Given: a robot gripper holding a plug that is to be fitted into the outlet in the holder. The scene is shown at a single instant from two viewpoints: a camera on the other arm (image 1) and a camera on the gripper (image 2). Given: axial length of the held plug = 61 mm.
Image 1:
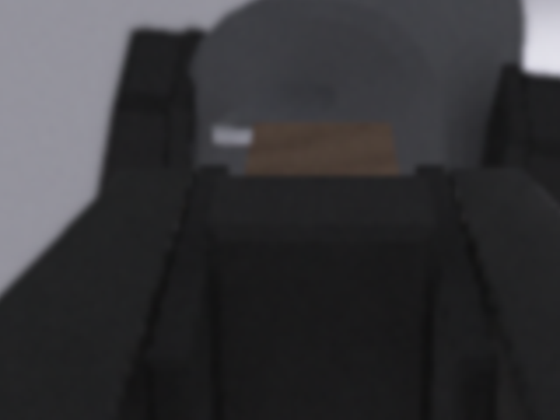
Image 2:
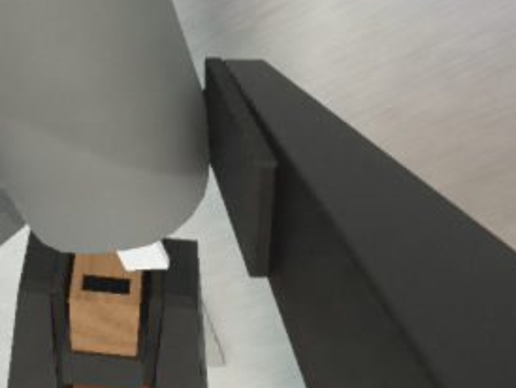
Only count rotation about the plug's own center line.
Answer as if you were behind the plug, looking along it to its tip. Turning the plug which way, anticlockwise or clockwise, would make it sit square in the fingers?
anticlockwise
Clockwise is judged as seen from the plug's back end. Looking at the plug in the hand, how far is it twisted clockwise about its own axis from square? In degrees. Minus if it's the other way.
9
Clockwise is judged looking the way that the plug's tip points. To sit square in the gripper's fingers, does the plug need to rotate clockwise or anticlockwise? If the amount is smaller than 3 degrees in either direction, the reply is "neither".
anticlockwise
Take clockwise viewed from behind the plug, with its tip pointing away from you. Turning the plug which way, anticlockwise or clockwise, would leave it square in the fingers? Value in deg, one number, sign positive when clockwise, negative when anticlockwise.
-9
